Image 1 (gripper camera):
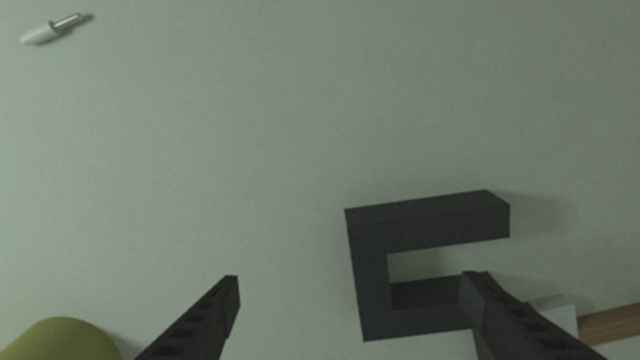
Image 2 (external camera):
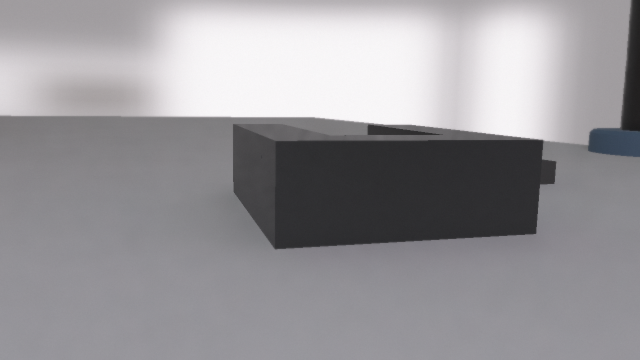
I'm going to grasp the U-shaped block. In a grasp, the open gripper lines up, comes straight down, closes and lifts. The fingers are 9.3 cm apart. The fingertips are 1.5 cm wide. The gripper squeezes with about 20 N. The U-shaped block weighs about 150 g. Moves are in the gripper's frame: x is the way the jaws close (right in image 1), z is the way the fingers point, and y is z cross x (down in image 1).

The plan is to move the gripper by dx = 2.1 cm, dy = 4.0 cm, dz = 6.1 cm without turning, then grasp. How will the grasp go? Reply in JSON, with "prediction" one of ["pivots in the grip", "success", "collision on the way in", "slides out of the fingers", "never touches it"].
{"prediction": "never touches it"}
